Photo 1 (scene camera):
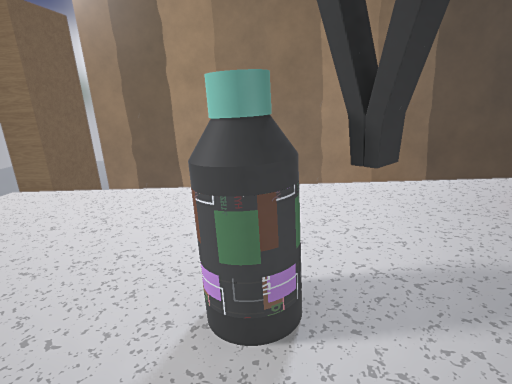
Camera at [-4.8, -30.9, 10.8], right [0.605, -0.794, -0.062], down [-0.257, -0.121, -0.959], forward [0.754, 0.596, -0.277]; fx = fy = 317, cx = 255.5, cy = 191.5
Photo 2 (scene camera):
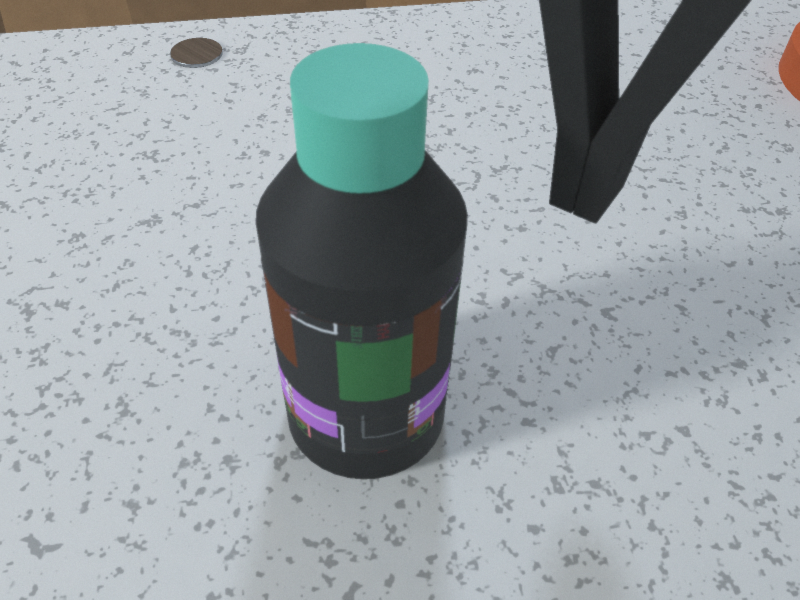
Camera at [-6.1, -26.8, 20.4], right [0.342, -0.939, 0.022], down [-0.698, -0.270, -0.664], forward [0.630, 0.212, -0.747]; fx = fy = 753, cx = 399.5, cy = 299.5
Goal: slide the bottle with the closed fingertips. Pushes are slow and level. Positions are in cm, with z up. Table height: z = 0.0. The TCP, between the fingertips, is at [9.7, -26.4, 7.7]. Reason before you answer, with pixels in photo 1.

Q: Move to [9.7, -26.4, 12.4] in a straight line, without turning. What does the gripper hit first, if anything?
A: Path of the gripper's tip: [374, 163] to [379, 51]
Height above the table: 7.7 cm to 12.4 cm
Nothing is in the way.
Answer: Nothing
